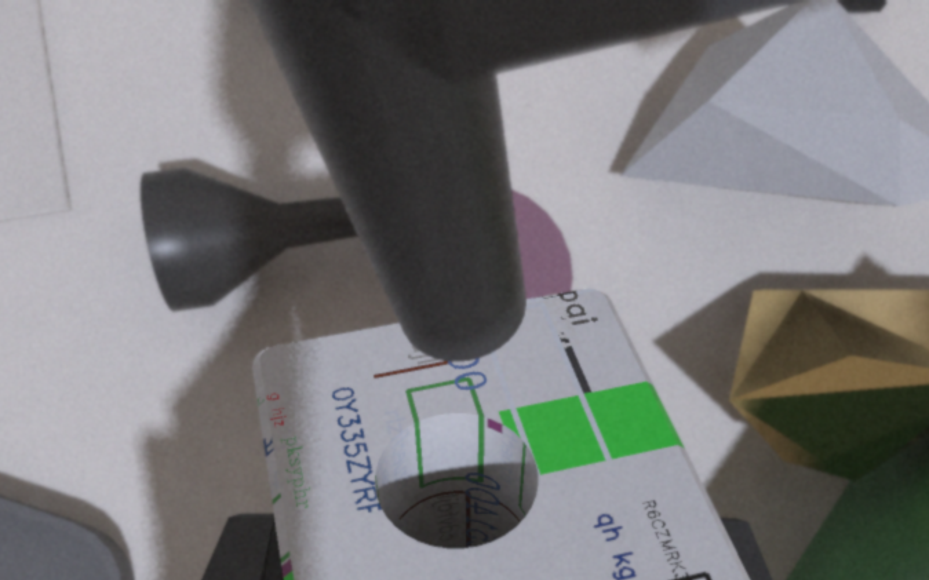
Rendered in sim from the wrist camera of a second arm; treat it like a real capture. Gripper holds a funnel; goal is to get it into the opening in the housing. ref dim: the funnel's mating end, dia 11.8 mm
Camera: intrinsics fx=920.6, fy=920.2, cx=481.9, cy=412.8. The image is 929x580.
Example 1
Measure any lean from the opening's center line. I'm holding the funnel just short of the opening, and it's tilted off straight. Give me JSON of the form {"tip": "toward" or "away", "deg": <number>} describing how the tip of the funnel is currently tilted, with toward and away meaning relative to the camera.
{"tip": "away", "deg": 11}
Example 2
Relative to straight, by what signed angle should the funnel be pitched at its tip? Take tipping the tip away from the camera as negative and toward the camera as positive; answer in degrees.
+11°
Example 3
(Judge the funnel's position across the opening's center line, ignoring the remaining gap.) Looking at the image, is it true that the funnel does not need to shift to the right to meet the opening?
Yes
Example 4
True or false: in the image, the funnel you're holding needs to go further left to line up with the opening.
True
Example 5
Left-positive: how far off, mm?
-0.7 mm
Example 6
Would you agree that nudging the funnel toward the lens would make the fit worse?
No
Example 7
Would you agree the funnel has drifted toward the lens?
No
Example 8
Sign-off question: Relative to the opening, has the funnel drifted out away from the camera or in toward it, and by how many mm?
Out away from the camera, 1.4 mm
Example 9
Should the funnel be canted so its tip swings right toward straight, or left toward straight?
Left
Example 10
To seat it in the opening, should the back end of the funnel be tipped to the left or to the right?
right
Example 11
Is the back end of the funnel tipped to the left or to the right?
left
